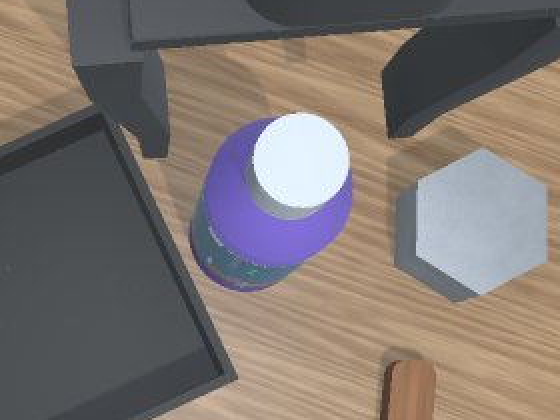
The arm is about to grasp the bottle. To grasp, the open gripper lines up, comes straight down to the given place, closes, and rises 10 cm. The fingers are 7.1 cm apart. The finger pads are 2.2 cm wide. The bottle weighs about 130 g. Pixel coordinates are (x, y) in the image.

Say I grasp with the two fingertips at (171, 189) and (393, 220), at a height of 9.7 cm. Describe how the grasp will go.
It's held firmly, and lifts cleanly.
